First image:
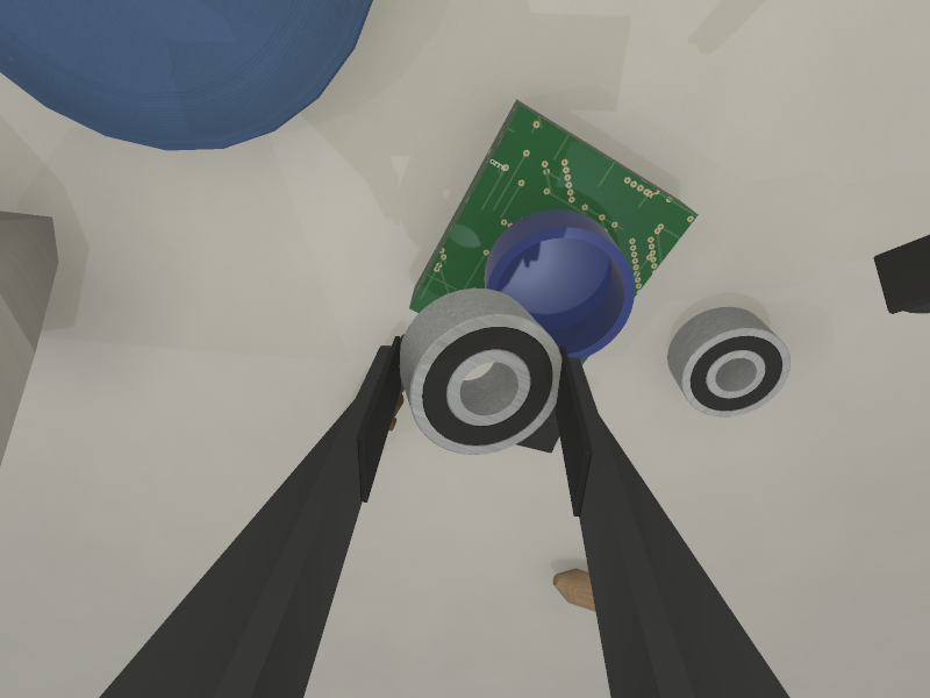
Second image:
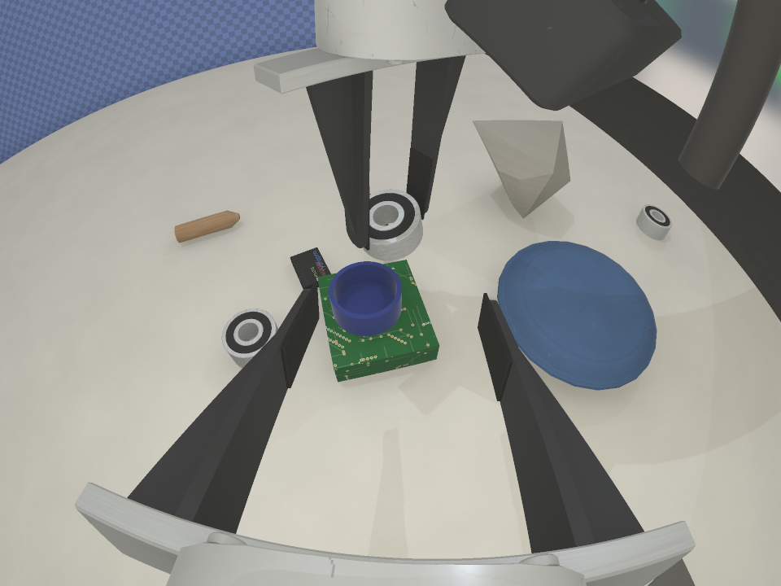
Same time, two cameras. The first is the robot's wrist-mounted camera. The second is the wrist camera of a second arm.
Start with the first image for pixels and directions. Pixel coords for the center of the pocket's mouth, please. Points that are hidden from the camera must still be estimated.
(559, 300)
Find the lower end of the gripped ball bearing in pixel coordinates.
(469, 356)
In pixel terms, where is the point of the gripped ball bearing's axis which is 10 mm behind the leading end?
(482, 377)
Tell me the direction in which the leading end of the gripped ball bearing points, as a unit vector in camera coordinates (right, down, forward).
[-0.25, -0.43, 0.87]
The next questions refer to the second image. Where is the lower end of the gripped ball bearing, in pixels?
(391, 232)
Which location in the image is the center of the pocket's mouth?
(365, 288)
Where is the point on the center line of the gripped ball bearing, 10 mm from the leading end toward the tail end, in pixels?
(387, 221)
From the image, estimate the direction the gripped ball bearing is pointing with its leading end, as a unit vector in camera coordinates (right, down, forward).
[0.17, 0.41, 0.89]
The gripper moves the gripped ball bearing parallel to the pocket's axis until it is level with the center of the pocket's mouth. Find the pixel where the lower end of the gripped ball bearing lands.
(391, 261)
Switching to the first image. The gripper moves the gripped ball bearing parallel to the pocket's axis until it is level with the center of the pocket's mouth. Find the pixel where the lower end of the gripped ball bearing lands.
(470, 315)
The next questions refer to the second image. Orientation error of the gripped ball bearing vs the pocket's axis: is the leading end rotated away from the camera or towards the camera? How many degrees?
13° away
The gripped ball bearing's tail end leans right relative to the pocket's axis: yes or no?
no
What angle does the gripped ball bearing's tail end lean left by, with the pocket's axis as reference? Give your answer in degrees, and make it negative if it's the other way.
10
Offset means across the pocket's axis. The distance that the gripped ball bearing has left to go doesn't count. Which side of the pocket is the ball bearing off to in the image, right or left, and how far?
Right, 14.2 mm
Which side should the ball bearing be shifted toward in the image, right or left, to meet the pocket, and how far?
Left, 14.2 mm
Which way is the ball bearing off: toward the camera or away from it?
Away from the camera, 17.7 mm.
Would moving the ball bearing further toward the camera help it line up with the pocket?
Yes
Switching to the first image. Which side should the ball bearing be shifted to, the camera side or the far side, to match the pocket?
The camera side, 0.6 mm.
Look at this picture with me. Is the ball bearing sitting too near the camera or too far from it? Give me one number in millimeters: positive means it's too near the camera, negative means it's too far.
-0.6 mm
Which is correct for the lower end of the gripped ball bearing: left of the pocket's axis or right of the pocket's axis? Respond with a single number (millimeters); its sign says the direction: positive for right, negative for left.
-22.7
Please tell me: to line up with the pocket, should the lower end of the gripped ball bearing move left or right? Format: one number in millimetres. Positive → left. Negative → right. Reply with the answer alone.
-22.7
